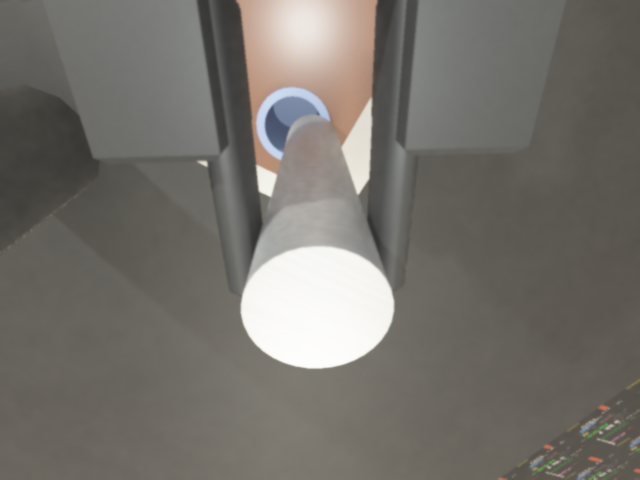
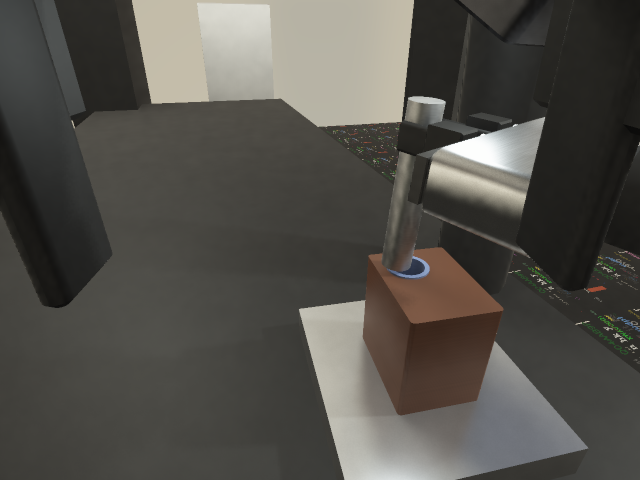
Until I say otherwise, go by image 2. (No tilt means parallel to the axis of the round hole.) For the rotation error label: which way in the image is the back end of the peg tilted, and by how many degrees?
Right, 4°
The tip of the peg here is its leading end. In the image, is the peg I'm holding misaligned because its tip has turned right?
No
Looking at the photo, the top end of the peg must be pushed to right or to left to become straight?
left
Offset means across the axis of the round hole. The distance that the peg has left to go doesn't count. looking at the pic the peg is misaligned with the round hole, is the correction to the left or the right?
to the right
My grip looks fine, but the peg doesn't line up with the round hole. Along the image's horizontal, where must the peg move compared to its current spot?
To the right of it.
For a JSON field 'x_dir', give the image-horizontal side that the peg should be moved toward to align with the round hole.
right
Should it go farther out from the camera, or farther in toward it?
Farther out from the camera, 3.5 mm.
